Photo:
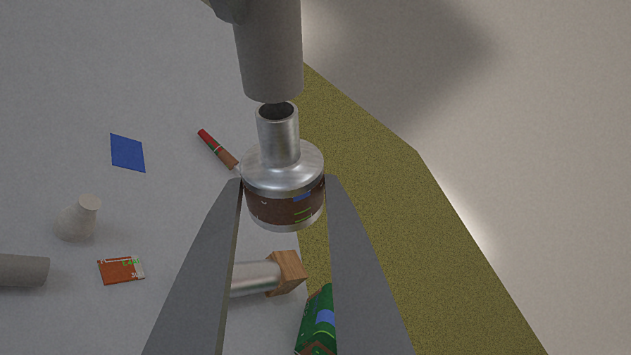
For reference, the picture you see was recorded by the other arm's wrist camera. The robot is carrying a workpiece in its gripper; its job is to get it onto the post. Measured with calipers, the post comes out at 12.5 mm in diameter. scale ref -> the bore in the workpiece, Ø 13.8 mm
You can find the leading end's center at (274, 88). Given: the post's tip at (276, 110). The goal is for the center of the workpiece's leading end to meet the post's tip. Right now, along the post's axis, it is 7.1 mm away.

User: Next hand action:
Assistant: It's lined up and straight, so slide it straight on.

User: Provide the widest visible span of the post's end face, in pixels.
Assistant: 43 px

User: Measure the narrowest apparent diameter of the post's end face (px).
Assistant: 23 px

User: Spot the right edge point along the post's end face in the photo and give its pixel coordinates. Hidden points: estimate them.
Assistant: (297, 108)

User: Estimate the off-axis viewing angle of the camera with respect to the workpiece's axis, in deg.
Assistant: 61.4 deg

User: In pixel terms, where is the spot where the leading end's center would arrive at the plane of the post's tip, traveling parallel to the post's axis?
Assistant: (276, 110)

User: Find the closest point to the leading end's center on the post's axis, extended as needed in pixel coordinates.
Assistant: (274, 88)
